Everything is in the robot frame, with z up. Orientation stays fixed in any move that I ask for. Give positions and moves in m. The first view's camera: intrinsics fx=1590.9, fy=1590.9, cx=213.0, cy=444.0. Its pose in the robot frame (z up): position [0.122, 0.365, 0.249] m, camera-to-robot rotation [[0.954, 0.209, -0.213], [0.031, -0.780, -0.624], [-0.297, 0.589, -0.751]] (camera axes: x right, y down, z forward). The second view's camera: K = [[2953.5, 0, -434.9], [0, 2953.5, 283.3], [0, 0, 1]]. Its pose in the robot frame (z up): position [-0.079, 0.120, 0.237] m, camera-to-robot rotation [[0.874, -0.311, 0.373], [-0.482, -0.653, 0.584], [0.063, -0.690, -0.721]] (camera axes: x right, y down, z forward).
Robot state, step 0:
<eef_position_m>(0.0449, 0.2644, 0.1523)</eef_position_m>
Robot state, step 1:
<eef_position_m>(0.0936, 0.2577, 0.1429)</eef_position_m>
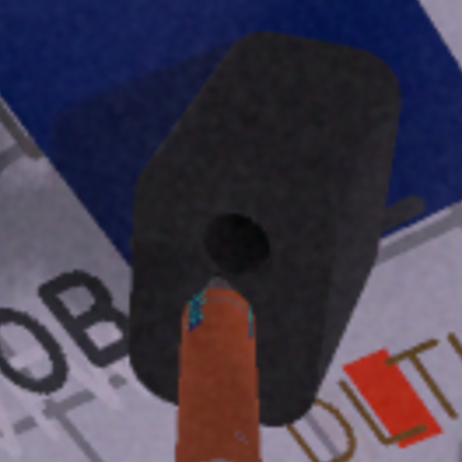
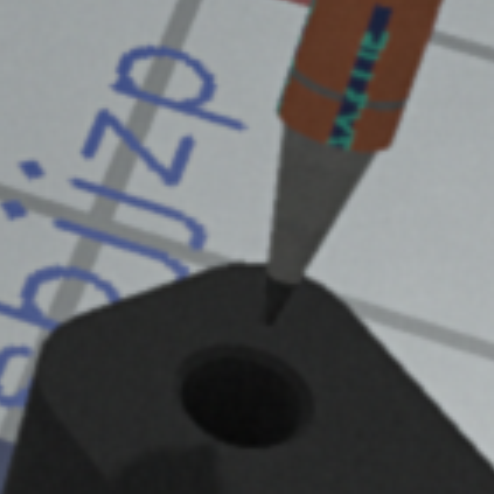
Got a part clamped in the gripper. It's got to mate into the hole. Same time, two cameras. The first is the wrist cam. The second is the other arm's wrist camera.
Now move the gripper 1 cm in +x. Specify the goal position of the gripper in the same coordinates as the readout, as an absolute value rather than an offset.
(0.1036, 0.2577, 0.1429)
